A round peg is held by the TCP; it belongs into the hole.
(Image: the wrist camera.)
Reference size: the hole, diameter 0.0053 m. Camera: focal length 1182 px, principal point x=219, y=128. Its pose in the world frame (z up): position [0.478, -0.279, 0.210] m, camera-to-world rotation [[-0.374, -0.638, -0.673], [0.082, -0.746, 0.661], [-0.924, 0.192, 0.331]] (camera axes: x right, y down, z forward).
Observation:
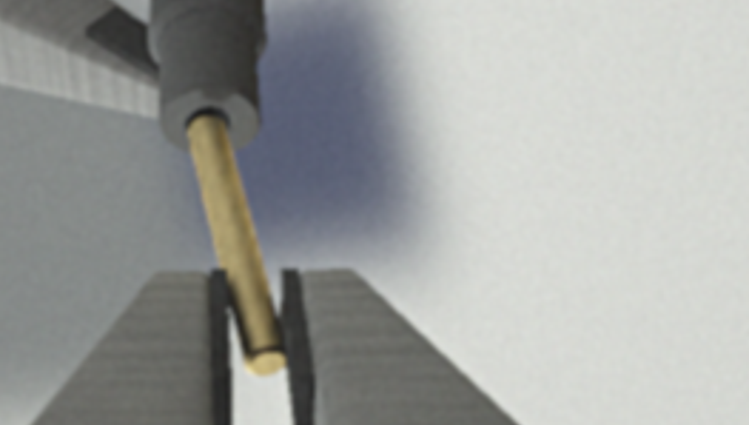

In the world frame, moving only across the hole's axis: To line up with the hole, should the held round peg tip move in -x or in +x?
-x

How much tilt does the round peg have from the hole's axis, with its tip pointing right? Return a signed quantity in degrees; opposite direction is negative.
-9

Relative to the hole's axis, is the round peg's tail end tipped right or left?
Right

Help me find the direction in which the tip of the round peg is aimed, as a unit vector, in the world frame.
[-0.03, 0.96, 0.29]

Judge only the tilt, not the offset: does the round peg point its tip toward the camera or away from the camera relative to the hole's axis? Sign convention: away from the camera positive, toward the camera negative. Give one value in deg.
5

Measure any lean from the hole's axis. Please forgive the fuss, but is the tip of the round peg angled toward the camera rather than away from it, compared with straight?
No

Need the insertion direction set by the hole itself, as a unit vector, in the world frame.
[0.00, 0.99, 0.11]

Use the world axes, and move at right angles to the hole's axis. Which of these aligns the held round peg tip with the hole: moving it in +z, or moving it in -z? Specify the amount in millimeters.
0.0 mm

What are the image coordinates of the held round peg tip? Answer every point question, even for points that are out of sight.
x=206, y=128

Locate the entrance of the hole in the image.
x=209, y=124

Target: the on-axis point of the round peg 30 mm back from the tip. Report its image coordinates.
x=254, y=315

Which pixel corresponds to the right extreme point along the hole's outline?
x=231, y=123

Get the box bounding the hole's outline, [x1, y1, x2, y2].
[188, 109, 231, 138]

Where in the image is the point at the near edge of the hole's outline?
x=209, y=108

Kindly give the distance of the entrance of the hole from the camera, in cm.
14.6 cm

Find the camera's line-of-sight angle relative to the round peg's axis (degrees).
41°

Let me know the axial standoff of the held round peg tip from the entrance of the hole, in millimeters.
2.0 mm

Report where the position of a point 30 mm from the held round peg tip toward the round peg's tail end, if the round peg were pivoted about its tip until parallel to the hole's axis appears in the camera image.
x=210, y=335

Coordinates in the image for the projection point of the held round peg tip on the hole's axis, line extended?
x=210, y=135

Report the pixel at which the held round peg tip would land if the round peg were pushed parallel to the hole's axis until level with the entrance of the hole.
x=205, y=116
